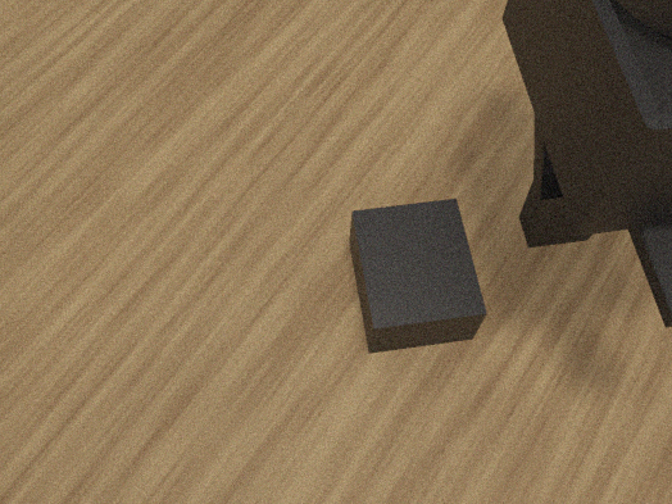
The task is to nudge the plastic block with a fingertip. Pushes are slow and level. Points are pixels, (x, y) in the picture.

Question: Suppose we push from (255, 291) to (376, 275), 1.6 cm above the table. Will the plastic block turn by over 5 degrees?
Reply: No.
